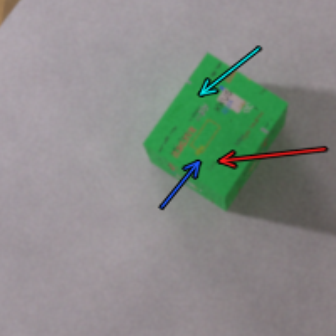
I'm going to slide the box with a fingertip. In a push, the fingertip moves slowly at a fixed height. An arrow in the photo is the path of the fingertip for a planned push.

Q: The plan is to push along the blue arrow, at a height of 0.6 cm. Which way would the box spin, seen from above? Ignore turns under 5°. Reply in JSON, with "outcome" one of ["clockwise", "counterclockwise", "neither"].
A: {"outcome": "neither"}
